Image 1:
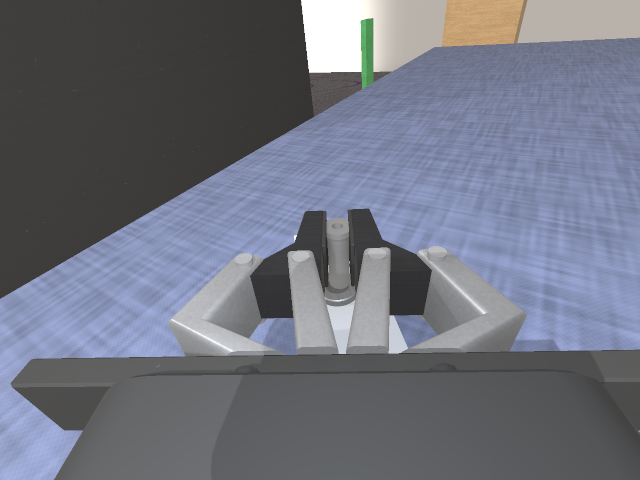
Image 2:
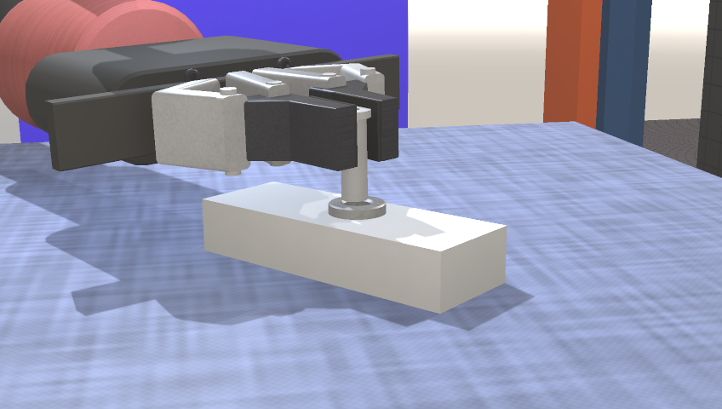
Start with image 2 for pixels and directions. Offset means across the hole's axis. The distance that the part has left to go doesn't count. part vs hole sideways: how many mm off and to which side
0.7 mm, left

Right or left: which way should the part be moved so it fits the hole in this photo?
right

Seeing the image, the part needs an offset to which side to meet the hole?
The right
